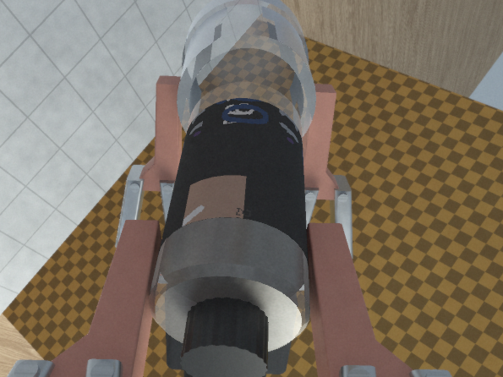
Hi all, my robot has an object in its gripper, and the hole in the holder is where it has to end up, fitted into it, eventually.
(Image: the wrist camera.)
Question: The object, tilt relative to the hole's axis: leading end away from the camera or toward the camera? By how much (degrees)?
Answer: Toward, 7°
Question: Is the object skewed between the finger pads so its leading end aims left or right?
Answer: Right
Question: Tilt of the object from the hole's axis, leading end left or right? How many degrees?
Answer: Right, 4°
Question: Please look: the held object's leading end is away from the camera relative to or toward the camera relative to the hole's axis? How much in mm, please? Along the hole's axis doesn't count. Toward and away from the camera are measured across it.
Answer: Toward, 4 mm
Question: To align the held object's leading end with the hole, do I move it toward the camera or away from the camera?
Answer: Away
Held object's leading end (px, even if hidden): x=244, y=129
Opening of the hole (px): x=246, y=106
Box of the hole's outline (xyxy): [189, 48, 303, 155]
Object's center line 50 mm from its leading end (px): x=235, y=235
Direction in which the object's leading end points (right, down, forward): [0.09, -0.75, 0.66]
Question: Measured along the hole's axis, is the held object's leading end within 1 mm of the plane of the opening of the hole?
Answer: No
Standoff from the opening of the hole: 27 mm
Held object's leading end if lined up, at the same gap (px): x=246, y=140
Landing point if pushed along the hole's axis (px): x=244, y=96
